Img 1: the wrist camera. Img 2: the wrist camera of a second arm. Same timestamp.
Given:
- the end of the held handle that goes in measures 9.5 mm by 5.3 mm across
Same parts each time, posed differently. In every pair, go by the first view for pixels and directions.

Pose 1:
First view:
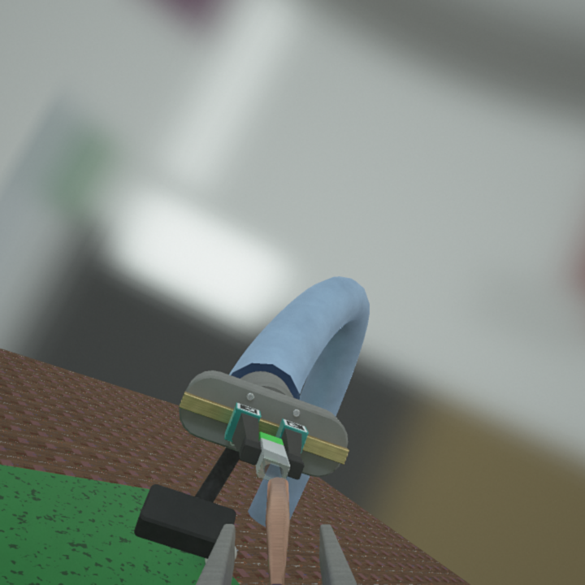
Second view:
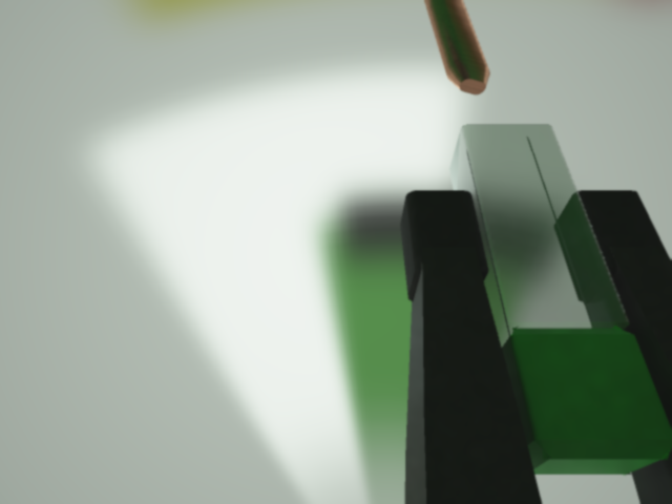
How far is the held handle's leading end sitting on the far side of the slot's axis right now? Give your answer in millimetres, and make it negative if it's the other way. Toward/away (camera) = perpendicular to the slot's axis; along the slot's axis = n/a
-2.4
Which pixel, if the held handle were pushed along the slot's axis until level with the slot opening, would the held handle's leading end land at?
[275, 466]

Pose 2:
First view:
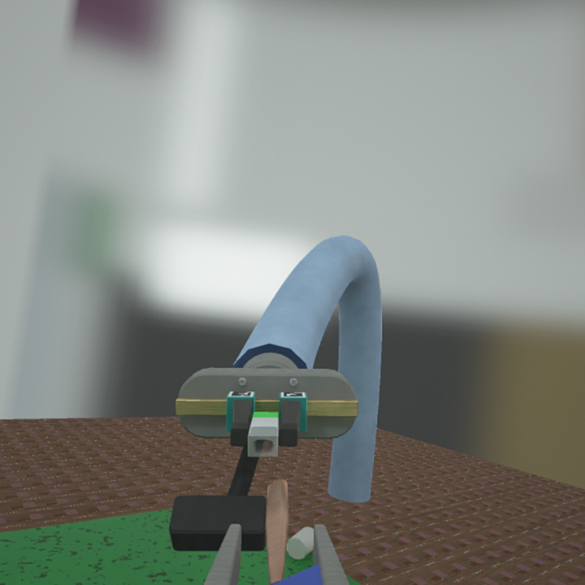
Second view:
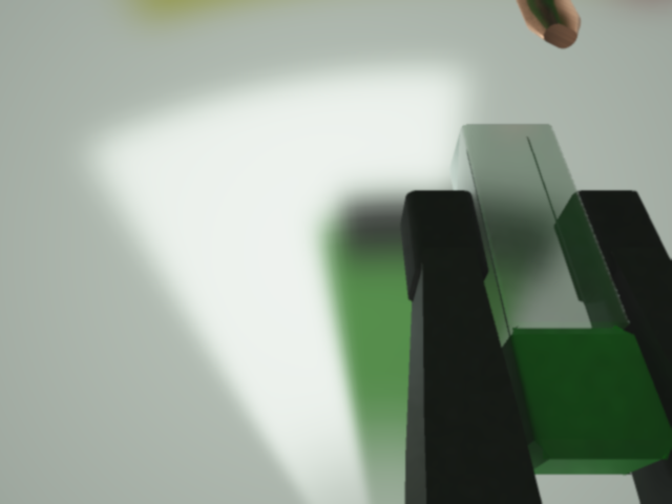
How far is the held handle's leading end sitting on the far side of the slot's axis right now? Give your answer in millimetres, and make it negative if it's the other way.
14.5
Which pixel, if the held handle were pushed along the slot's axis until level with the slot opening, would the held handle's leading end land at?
[277, 476]
